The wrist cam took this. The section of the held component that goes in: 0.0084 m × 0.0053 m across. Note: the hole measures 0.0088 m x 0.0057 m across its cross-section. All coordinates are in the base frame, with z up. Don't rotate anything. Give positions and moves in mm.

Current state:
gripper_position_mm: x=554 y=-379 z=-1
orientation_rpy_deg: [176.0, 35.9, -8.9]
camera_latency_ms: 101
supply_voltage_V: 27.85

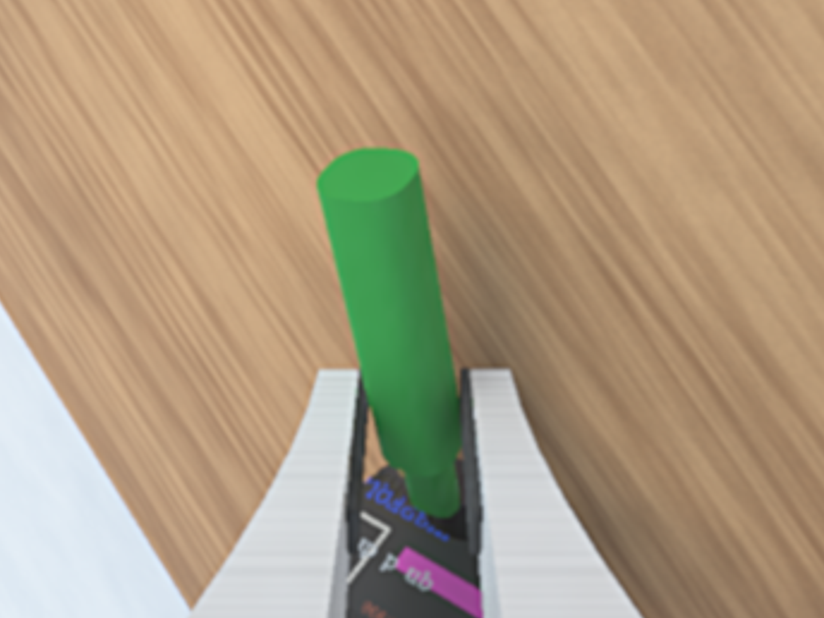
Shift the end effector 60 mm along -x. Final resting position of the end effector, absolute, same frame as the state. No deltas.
x=494 y=-379 z=-1
